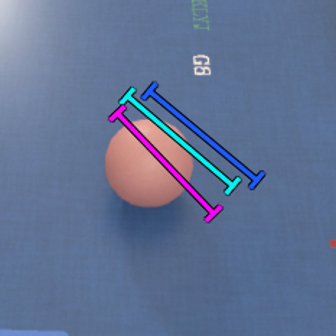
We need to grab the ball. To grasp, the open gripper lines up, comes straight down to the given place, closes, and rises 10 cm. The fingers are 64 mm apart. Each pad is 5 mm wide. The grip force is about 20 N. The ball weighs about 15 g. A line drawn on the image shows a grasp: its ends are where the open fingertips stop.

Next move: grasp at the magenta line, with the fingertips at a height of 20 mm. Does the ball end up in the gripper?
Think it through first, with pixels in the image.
Open fingertips: [117, 113] and [213, 213]
Way in: clear.
The fingers overlap it by 16 mm from their tips.
Width at the pads: 35 mm
Once gripped, the pads press on it about 20° from head-on.
Weight: about 15 g
Center of mass: [148, 163], 4 mm horizontally from the middle of where it's gripped
The pads can hold that.
Answer: Yes
